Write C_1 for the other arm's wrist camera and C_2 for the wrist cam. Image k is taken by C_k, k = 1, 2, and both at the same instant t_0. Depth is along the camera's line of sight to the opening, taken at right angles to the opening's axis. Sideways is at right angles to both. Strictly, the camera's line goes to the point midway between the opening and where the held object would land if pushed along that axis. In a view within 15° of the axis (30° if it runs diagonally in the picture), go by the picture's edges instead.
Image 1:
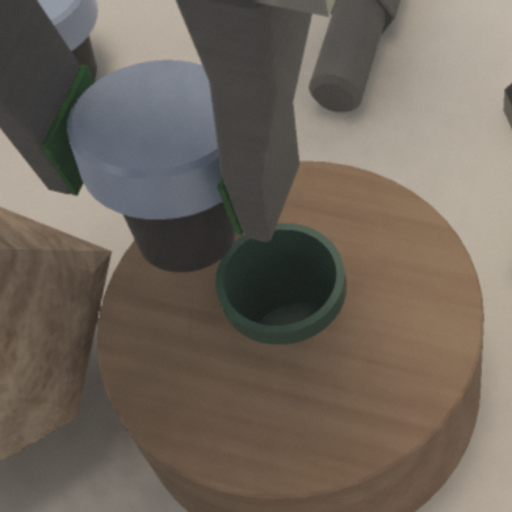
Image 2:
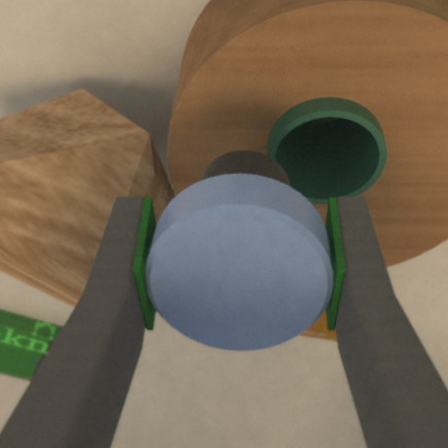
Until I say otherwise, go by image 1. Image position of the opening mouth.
(280, 276)
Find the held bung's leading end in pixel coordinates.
(186, 236)
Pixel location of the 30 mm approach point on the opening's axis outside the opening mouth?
(256, 188)
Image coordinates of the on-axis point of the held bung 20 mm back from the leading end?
(169, 160)
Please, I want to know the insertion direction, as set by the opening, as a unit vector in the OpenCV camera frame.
[0.01, 0.46, 0.89]
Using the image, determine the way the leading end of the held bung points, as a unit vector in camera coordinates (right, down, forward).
[-0.02, 0.61, 0.79]
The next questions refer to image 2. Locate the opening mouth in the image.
(326, 160)
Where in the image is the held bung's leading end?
(244, 190)
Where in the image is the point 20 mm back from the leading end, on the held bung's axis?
(241, 246)
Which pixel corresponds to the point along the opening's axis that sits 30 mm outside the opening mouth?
(341, 262)
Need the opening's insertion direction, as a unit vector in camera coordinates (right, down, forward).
[0.01, -0.66, 0.75]
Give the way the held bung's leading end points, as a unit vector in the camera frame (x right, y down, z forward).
[0.02, -0.52, 0.86]
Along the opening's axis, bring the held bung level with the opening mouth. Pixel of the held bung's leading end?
(245, 163)
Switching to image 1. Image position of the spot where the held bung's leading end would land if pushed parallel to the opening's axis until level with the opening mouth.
(196, 261)
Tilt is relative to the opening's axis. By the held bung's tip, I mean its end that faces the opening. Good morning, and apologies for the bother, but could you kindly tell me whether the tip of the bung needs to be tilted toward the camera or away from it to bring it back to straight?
Away
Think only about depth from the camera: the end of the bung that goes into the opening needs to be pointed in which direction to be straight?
Away from the camera
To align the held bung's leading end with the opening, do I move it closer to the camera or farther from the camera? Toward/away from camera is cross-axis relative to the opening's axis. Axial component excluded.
Closer
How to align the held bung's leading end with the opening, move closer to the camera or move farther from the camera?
Closer
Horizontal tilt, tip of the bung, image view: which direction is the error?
Left
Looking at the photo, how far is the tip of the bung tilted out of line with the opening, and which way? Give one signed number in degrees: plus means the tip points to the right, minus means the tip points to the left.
-5°
